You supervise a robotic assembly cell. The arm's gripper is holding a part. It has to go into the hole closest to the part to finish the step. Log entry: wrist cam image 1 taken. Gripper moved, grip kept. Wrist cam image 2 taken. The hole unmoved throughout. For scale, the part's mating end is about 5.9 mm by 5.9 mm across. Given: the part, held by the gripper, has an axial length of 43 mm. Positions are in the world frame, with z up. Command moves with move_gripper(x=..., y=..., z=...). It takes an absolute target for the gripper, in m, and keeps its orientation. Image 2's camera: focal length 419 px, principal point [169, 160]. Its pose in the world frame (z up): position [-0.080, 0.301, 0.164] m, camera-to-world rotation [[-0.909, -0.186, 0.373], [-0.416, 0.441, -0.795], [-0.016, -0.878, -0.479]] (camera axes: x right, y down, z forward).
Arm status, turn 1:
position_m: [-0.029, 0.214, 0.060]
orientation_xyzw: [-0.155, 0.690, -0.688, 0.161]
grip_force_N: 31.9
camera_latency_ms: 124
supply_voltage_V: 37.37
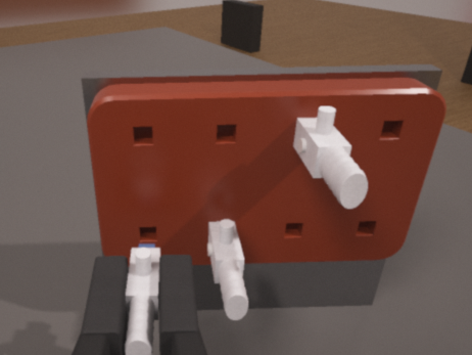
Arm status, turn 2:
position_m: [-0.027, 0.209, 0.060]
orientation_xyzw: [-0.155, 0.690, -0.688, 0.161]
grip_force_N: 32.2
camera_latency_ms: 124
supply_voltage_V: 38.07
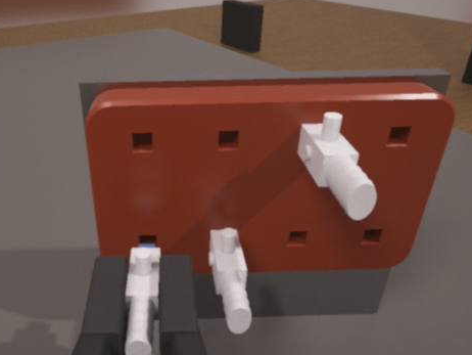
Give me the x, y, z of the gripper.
[-0.027, 0.209, 0.060]
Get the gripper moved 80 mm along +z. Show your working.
Now at [-0.027, 0.209, 0.060]
Move by [0.000, 0.000, 0.080]
x: -0.027 + 0.000 = -0.027
y: 0.209 + 0.000 = 0.209
z: 0.060 + 0.080 = 0.140
So: move_gripper(x=-0.027, y=0.209, z=0.140)
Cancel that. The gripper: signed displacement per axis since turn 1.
[0.002, -0.005, 0.000]
